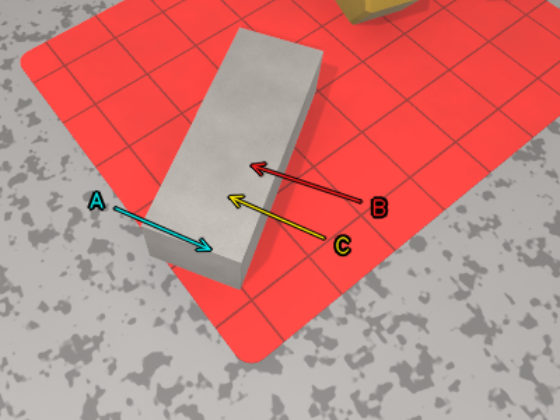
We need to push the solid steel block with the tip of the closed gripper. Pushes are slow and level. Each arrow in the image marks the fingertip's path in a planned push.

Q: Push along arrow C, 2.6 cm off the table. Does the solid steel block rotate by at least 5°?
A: Yes

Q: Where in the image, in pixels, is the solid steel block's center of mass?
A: [239, 149]
